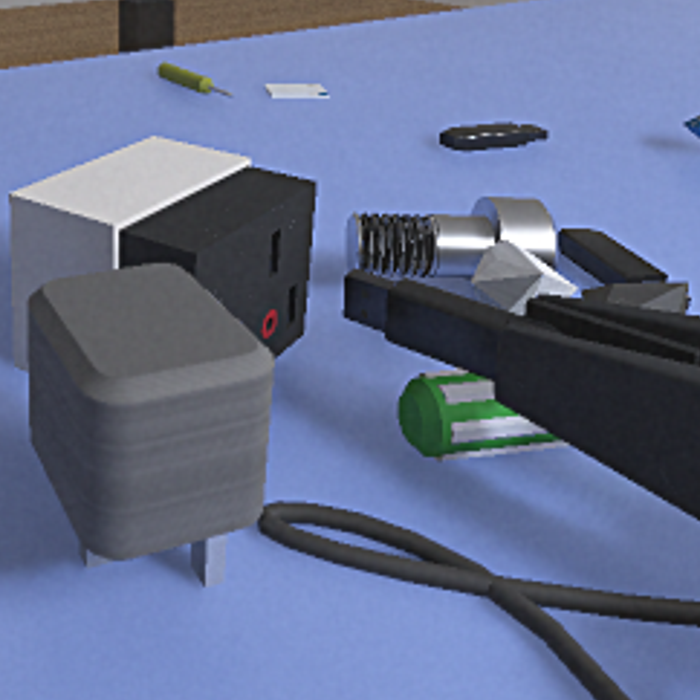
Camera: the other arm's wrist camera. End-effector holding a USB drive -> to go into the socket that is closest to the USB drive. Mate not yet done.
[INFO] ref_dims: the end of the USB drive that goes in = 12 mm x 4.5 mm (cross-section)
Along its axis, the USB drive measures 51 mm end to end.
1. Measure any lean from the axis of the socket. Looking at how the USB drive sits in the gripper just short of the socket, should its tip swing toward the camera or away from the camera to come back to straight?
Its tip should swing 6° toward the camera.
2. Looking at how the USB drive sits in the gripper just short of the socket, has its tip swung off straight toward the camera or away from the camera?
Its tip has swung 6° away from the camera.
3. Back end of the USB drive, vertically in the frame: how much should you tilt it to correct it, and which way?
2°, up
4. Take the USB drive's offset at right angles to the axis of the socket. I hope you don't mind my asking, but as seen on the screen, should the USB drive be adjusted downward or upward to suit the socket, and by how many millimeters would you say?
Upward, 4.0 mm
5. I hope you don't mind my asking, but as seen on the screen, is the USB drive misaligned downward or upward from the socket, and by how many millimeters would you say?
Downward, 4.0 mm
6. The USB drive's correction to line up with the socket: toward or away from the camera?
Toward
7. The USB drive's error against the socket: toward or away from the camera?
Away
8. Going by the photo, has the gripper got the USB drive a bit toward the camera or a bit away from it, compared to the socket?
A bit away from the camera, 3.1 mm.
